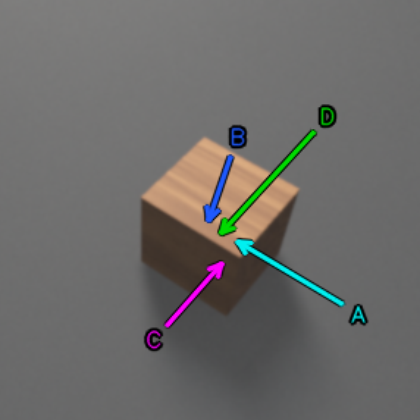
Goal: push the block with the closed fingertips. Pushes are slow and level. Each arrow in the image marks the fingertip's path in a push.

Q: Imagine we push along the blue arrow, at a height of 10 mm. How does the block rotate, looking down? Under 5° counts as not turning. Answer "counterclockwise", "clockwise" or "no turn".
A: counterclockwise
